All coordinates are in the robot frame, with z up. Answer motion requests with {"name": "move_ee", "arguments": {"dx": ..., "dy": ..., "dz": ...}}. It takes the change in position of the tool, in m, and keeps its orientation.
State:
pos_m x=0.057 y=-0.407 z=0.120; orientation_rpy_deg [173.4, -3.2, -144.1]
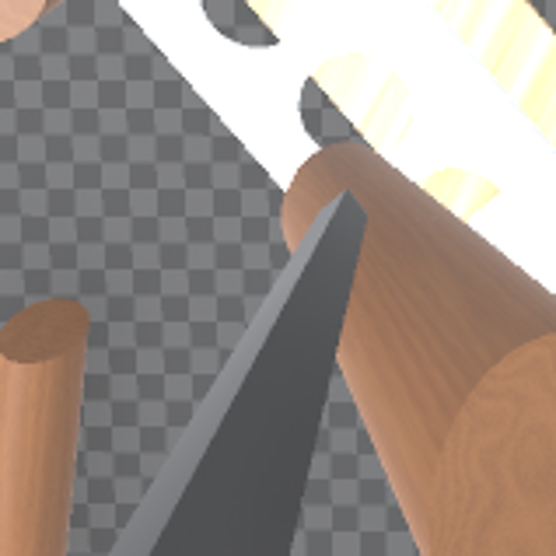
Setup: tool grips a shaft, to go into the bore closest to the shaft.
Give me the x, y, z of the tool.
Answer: x=0.057 y=-0.407 z=0.120
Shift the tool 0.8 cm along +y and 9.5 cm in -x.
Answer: {"name": "move_ee", "arguments": {"dx": -0.095, "dy": 0.008, "dz": 0.000}}
